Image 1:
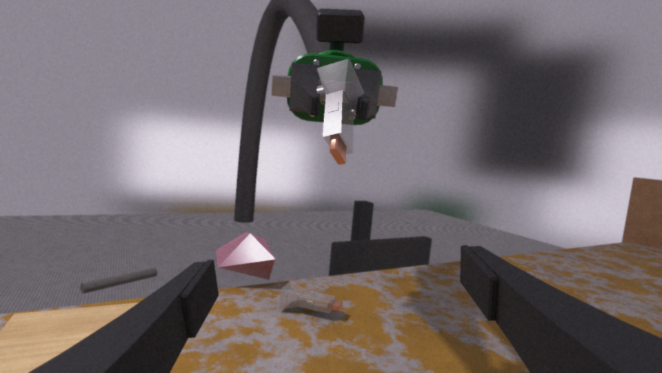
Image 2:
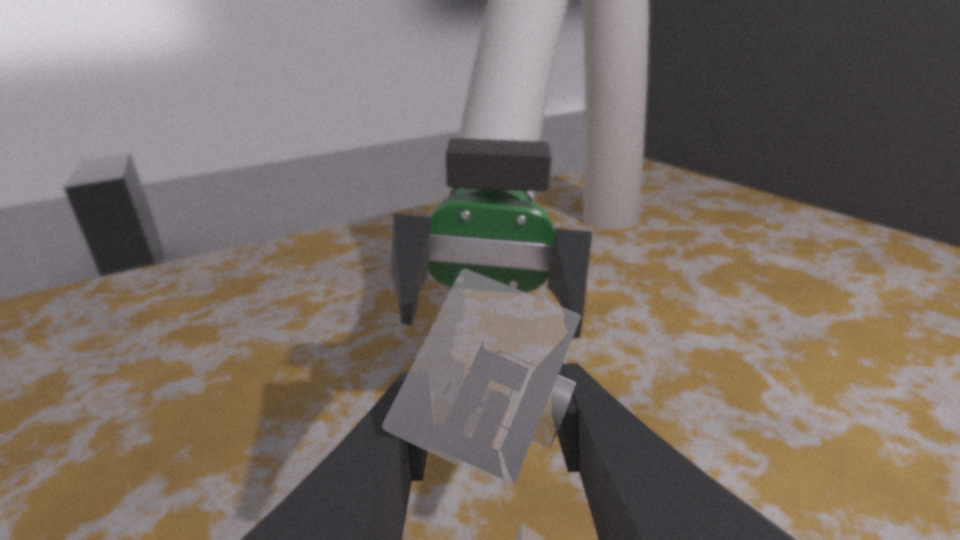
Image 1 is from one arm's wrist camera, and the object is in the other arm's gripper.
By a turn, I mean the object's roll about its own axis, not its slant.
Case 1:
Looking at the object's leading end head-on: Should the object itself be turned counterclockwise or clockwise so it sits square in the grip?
Clockwise
